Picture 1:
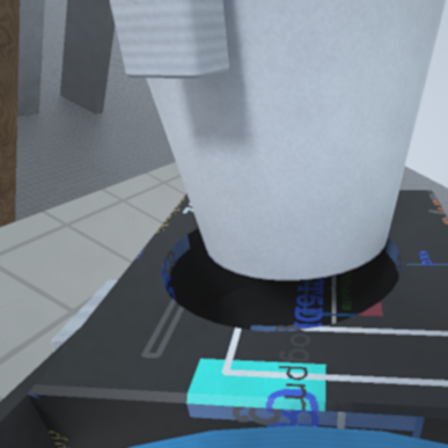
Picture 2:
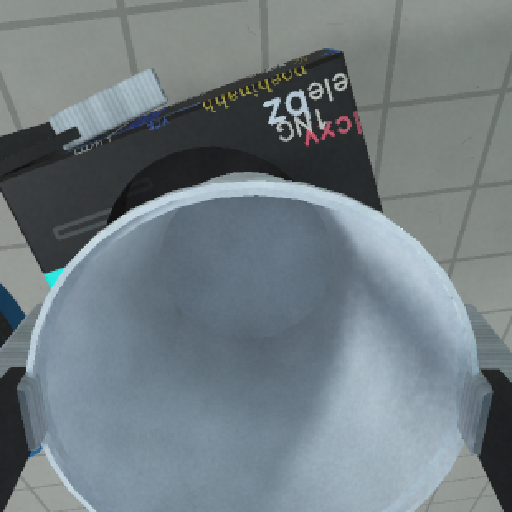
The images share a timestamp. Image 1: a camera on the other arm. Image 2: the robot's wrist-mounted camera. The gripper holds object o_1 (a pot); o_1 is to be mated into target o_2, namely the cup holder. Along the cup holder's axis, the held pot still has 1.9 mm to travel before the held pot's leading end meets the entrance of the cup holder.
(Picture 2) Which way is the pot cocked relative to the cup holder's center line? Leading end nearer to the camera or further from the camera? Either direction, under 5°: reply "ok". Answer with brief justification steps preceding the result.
If it were straight, the pot would be seen about 21° from end-on
It's seen about 19° from end-on
Its tail end leans 21 - 19 = 2° nearer to the camera, so its leading end points further from the camera
Final answer: ok
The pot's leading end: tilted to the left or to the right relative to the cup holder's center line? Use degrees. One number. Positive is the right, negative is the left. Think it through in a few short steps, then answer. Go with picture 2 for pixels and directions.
Leading end at [246, 261]
50 mm back along its center line: [249, 343]
If it were straight, that would be at [244, 352]
The difference has a component of 3.7 px to the right
At about 5.03 px/mm, that's 3.7 / 5.03 = 0.7 mm
Its tail end leans asin(0.7 / 50) = 1° that way, so its leading end points to the left
Final answer: -1
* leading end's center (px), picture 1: [295, 233]
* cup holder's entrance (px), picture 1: [280, 254]
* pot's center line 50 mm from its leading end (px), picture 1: [284, 20]
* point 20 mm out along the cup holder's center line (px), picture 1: [277, 181]
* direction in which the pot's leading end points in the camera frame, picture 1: [0.06, 0.85, 0.52]
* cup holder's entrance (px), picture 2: [213, 258]
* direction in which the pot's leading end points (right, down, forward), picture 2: [0.01, -0.38, 0.92]
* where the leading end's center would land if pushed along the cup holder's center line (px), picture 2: [246, 259]
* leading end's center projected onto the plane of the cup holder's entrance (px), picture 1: [295, 239]
